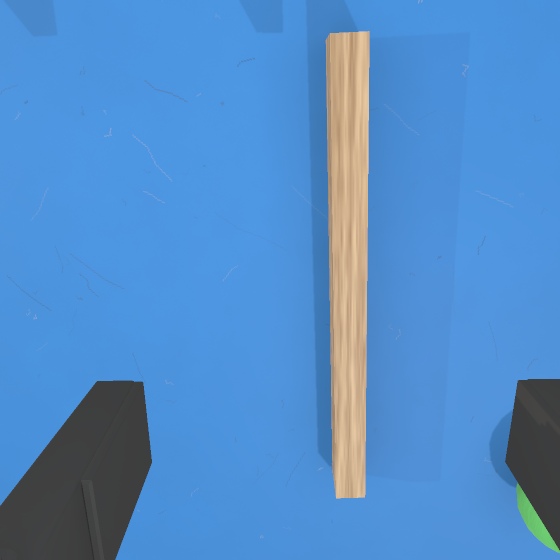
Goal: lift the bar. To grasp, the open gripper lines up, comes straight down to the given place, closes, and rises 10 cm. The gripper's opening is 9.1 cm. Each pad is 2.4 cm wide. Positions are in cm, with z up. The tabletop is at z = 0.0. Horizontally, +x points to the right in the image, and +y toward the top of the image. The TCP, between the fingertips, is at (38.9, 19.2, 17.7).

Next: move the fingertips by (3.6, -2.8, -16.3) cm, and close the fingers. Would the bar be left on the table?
No.

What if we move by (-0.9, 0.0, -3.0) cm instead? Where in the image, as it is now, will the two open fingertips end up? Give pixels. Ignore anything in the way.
(144, 365) and (441, 364)

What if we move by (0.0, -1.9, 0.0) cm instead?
(154, 483) and (500, 483)

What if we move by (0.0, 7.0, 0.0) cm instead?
(120, 133) and (559, 128)
